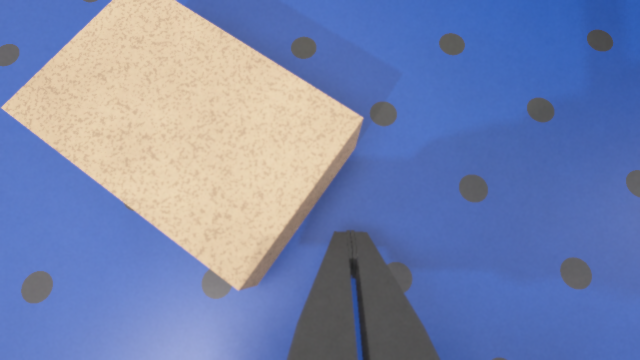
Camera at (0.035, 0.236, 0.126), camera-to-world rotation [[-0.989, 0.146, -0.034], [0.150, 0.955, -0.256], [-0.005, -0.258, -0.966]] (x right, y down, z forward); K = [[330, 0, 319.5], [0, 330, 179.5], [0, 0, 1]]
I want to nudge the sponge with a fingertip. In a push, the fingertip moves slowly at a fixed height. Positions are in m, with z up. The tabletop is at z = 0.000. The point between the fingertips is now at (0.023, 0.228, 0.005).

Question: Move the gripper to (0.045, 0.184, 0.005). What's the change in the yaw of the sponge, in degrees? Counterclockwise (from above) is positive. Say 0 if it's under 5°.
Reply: 14

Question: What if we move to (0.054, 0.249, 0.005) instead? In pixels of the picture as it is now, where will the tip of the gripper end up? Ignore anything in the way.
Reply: (273, 313)

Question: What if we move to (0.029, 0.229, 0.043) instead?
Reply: (340, 235)

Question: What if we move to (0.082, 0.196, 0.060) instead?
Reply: (82, 117)
